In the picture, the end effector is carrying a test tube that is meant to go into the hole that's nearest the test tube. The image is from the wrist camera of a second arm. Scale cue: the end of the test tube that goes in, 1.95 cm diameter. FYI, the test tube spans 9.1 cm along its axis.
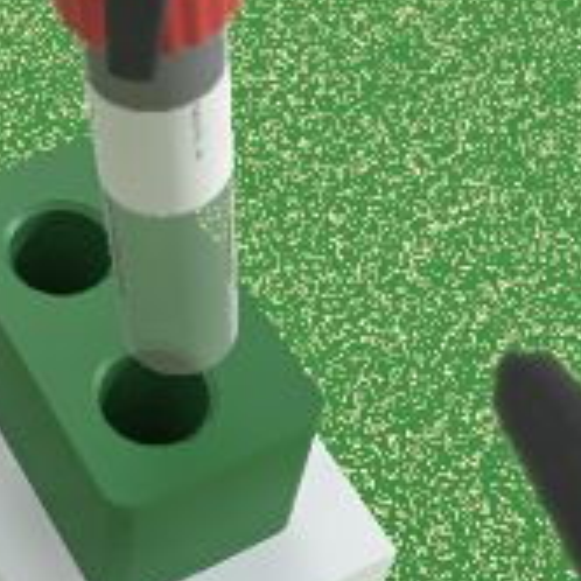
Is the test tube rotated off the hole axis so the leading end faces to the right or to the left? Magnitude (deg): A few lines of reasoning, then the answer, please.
Leading end at [180, 328]
50 mm back along its center line: [162, 140]
If it were straight, that would be at [206, 136]
The difference has a component of 43.1 px to the left
At about 7.03 px/mm, that's 43.1 / 7.03 = 6.1 mm
Its rear end leans asin(6.1 / 50) = 7° that way, so its leading end points to the right
So: 7 degrees right
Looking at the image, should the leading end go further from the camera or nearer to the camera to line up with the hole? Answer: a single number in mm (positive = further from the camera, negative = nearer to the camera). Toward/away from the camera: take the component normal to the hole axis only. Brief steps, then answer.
Leading end at [180, 328], hole at [154, 393]
Gap along the axis ≈ 18.9 mm
Pushed straight in, it lands at [172, 386]
Its miss has a component of 9.5 px further from the camera
Scale that way ≈ 4.78 px/mm
Offset = 9.5 / 4.78 = 2.0 mm
So: -2.0
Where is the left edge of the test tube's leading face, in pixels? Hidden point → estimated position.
[129, 325]
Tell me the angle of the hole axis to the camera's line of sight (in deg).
31
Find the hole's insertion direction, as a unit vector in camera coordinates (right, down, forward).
[-0.02, 0.54, 0.84]
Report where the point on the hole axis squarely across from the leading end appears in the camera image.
[161, 336]
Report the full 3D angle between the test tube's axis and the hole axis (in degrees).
7
